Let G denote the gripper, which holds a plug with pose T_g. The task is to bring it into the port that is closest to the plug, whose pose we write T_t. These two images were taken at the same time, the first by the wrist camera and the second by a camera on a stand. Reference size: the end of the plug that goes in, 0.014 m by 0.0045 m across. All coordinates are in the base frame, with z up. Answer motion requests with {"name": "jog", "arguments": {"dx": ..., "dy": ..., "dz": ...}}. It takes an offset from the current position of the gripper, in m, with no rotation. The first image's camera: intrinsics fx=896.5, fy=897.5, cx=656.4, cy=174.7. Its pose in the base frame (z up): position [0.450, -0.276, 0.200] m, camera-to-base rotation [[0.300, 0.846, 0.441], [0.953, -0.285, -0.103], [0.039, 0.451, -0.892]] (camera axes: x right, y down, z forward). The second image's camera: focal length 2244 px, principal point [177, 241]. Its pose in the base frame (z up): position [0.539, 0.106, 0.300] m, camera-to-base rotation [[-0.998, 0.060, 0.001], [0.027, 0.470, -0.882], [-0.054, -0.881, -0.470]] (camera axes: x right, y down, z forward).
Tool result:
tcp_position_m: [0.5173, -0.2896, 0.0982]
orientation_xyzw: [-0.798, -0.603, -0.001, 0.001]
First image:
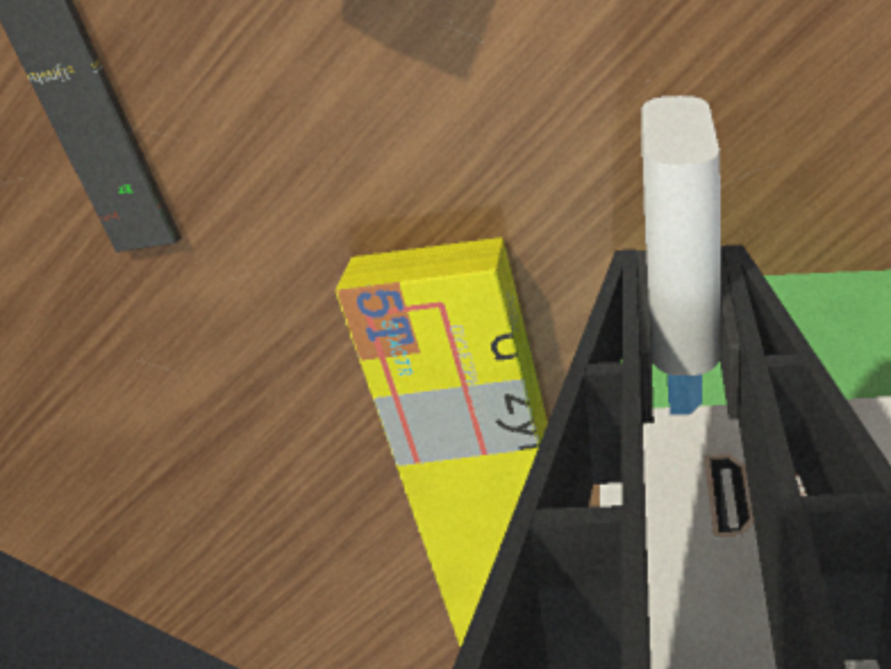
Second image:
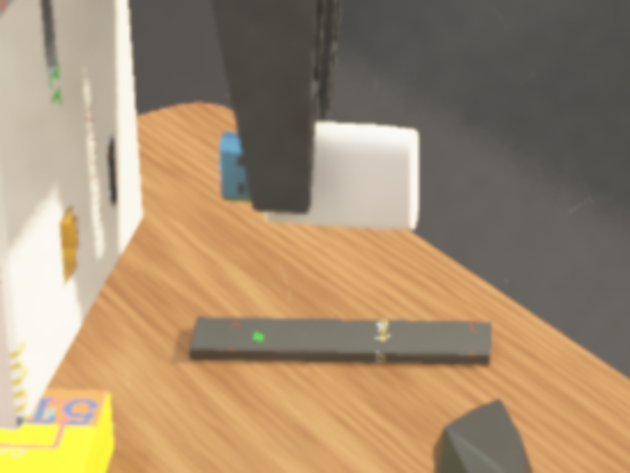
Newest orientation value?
[-0.798, -0.603, -0.001, 0.001]
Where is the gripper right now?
[0.5173, -0.2896, 0.0982]
